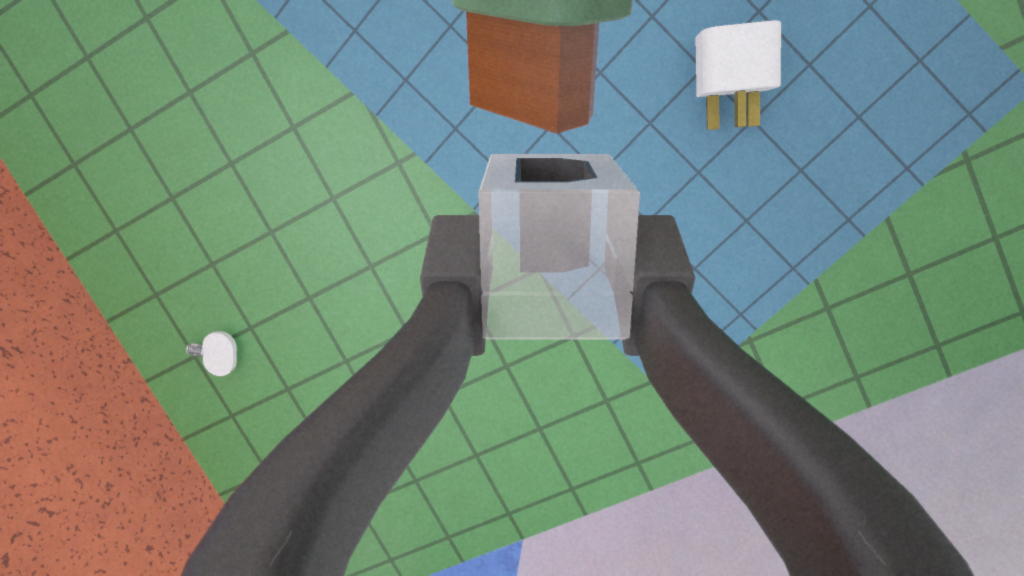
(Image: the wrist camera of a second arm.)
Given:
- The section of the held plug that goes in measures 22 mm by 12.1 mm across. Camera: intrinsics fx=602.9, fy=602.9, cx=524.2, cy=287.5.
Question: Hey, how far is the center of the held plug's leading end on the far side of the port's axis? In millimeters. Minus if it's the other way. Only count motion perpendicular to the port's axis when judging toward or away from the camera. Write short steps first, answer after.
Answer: Tip at (536, 112), port at (554, 169)
Gap along the axis ≈ 10.0 mm
Pushed straight in, it lands at (536, 170)
Its miss has a component of 1.4 px nearer to the camera
Scale that way ≈ 1.03 px/mm
Offset = 1.4 / 1.03 = 1.4 mm
Final answer: -1.4

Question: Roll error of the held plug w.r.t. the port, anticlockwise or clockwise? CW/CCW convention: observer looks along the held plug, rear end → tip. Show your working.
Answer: Across its tip, its midline runs from (510, 119) to (561, 106)
Matched to the port, that would run from (501, 112) to (571, 112)
So it's rolled about 42° anticlockwise
Final answer: anticlockwise

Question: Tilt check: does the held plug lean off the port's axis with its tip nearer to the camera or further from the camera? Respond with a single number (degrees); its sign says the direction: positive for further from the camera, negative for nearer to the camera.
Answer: +10

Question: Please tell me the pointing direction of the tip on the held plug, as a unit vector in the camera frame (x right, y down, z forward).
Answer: [-0.01, 0.85, 0.53]

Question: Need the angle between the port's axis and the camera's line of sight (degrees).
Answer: 80
